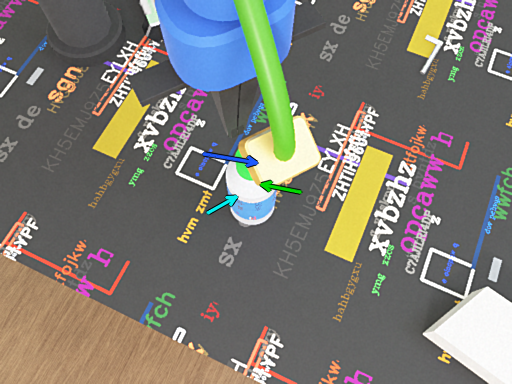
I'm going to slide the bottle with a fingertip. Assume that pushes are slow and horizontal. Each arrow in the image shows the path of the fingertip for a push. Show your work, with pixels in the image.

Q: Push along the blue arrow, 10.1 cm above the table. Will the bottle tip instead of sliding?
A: Center of mass: (252, 186)
Path: (204, 154) to (255, 162)
The push is 10.1 cm up, and the edge of the base is 2.4 cm past the center of mass.
Tipping takes table friction over about 0.2, and most tables have more.
Answer: Yes.
